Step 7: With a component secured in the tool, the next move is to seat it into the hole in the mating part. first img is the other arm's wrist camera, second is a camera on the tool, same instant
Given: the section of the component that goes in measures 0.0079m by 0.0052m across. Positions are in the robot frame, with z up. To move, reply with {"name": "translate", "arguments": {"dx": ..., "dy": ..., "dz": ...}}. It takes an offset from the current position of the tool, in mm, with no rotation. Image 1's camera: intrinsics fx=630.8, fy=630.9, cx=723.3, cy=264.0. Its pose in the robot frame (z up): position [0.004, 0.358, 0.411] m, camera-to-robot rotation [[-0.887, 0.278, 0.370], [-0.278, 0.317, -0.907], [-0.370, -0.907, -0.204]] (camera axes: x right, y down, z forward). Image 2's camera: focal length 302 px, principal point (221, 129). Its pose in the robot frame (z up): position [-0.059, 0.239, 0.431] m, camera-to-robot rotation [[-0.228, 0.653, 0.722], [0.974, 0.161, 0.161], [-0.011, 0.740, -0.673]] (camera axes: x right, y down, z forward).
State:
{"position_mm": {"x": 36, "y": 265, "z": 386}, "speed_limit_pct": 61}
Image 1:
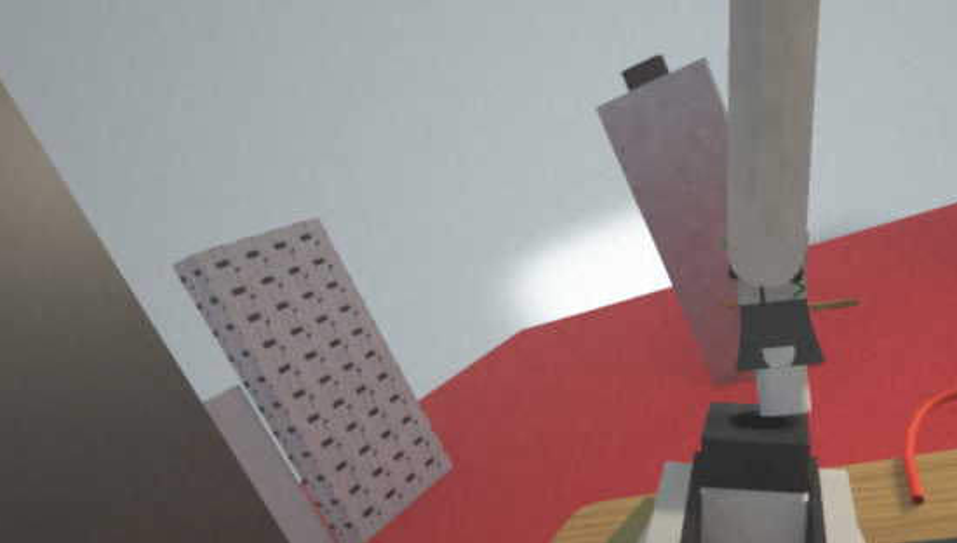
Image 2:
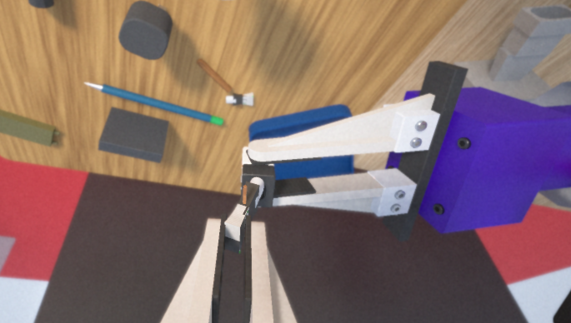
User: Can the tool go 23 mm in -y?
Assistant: {"name": "translate", "arguments": {"dx": 0, "dy": -23, "dz": 0}}

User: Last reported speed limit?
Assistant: 61%

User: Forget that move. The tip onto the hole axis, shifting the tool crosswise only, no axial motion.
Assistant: {"name": "translate", "arguments": {"dx": 4, "dy": 1, "dz": 2}}
